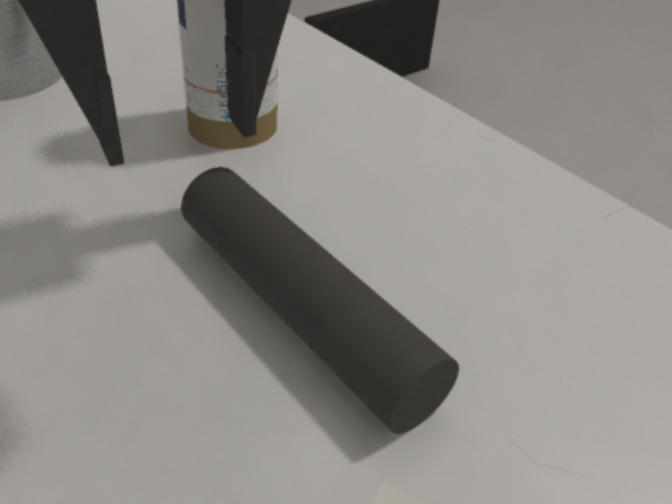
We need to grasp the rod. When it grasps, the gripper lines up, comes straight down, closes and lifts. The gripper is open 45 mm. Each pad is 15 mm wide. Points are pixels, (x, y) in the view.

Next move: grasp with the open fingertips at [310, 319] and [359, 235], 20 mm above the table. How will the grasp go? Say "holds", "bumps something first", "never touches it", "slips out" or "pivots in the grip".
bumps something first
